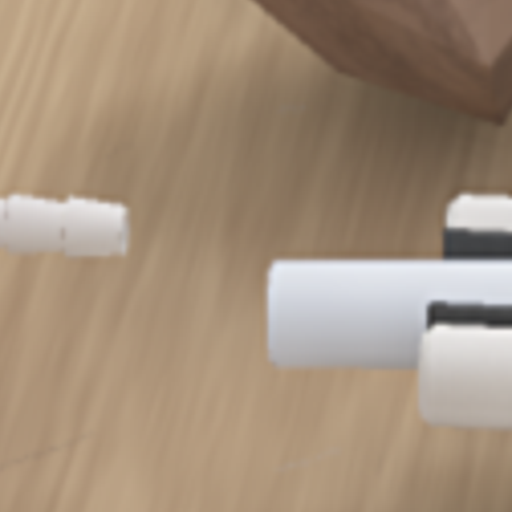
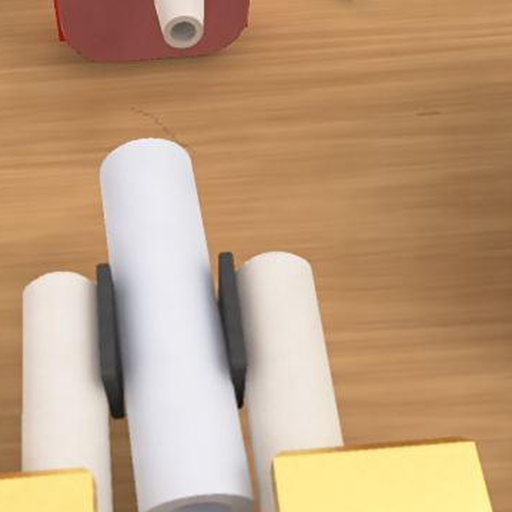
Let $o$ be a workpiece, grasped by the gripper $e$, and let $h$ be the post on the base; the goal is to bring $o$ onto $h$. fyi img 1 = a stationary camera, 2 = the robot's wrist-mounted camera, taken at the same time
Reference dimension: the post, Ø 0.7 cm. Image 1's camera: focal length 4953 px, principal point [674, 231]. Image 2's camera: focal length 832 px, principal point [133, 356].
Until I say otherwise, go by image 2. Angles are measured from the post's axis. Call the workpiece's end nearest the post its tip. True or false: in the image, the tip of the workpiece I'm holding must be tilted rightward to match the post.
True

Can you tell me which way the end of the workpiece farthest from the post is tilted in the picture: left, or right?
Right

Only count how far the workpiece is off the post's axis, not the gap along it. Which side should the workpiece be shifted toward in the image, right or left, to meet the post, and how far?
Right, 6.9 mm

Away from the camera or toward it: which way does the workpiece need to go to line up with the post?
toward

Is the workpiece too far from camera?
Yes

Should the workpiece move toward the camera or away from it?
toward
